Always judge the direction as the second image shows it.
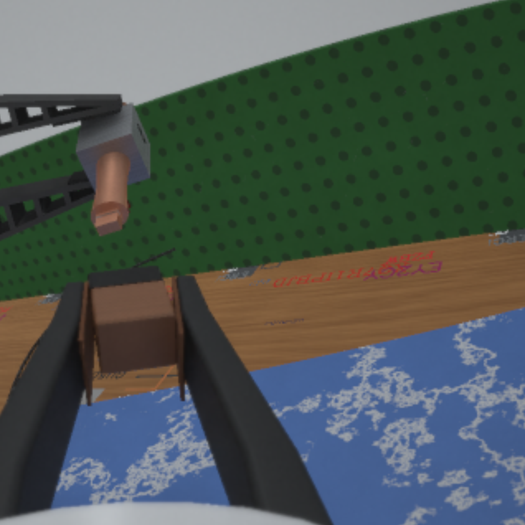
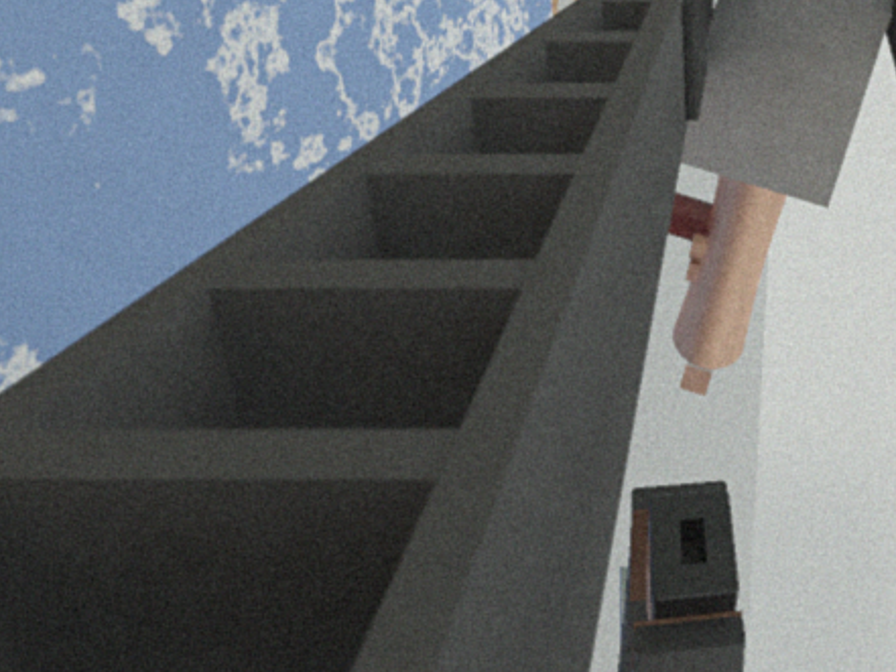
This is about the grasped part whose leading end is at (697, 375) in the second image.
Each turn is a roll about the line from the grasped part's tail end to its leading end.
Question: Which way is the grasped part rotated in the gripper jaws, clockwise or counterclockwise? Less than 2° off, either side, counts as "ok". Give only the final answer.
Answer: clockwise
